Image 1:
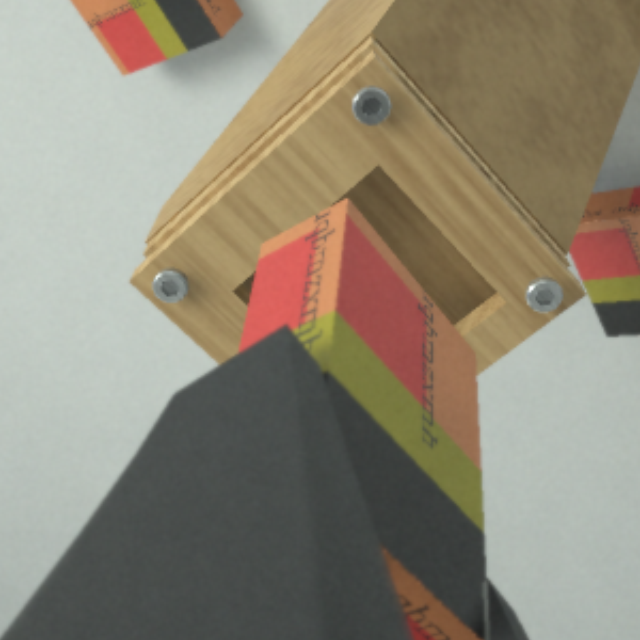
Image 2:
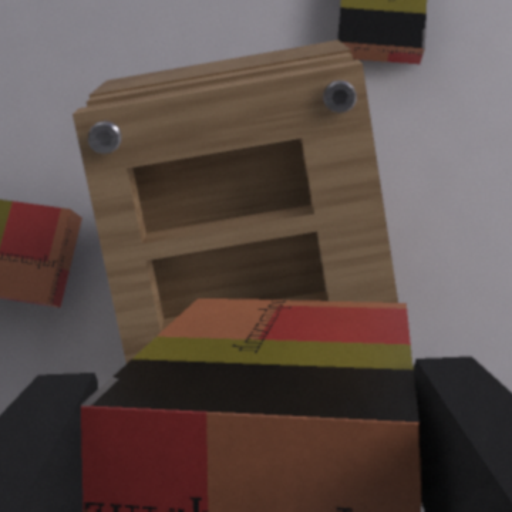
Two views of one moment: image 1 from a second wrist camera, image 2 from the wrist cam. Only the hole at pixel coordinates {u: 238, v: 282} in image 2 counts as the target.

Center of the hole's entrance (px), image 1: (410, 263)
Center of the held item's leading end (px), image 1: (372, 300)
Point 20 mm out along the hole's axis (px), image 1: (418, 313)
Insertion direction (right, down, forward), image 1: [0.04, -0.42, 0.90]
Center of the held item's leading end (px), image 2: (300, 346)
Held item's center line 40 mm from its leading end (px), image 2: (258, 454)
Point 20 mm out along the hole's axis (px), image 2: (237, 330)
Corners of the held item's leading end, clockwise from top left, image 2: (198, 298), (406, 302), (409, 398), (199, 389)
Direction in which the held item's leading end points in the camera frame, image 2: [0.18, 0.05, 0.98]
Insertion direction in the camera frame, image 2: [-0.02, -0.16, 0.99]
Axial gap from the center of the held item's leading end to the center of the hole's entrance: 30.7 mm
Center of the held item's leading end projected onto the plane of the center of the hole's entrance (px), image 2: (288, 270)
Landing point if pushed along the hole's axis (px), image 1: (367, 225)
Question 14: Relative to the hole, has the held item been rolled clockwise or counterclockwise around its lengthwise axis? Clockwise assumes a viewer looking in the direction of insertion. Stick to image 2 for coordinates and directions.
Clockwise
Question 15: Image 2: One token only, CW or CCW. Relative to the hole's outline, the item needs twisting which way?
CCW
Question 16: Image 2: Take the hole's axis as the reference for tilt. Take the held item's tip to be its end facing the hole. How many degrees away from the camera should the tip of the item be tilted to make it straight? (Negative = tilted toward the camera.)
-13°
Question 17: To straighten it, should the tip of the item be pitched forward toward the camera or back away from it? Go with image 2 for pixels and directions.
The tip should be pitched forward toward the camera.
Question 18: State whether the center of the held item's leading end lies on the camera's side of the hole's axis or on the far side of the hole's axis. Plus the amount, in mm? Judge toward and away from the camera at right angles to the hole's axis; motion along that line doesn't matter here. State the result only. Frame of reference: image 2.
Camera's side, 1.8 mm
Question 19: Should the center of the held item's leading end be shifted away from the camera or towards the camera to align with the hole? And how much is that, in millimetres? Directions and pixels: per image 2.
Away, 1.8 mm
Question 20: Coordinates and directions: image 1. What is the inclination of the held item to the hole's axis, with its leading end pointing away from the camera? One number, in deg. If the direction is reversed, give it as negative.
-15
